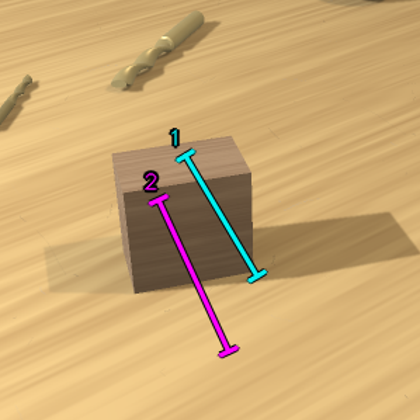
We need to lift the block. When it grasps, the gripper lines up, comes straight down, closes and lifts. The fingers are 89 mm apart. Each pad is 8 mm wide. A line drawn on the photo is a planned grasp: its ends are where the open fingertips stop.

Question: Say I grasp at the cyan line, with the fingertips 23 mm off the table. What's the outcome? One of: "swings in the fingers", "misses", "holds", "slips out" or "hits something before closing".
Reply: holds
